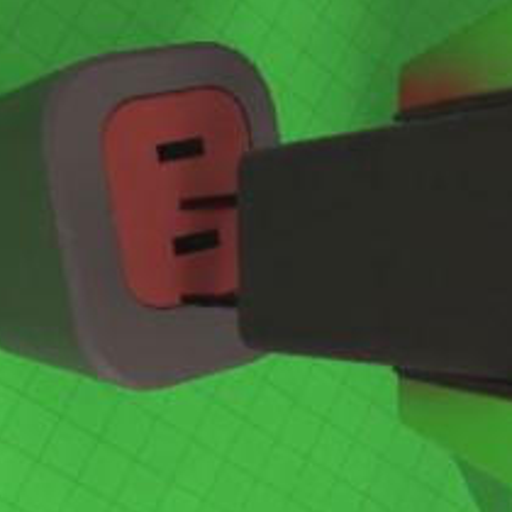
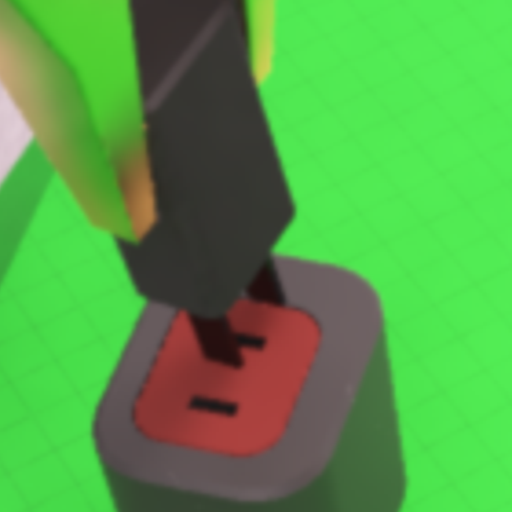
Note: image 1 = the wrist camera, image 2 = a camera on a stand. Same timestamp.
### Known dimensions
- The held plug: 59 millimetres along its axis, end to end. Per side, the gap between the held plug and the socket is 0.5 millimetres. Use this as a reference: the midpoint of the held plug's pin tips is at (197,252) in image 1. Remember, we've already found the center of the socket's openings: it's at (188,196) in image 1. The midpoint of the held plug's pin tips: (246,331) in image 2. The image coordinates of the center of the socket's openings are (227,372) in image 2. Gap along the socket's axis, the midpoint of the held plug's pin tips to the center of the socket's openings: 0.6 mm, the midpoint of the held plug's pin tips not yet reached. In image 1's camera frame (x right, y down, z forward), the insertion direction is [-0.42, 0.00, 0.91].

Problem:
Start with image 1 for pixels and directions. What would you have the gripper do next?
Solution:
Tilt the held plug's back end 6 deg closer to the camera, pivoting on its tip. Twist it 11 deg counterclockwise, as seen from its back end. Shift the held plug 7.6 mm up in the image and 0.8 mm closer to the camera. Then slide it straight in.
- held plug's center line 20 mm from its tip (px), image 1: (298,249)
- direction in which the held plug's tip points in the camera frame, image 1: [-0.50, 0.02, 0.86]
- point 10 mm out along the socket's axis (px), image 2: (217,330)
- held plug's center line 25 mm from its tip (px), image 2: (205,218)
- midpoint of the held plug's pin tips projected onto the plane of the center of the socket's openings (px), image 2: (247,333)
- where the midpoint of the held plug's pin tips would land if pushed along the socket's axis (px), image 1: (195,252)
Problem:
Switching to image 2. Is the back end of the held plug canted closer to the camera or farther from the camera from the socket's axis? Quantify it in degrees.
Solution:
3 deg farther
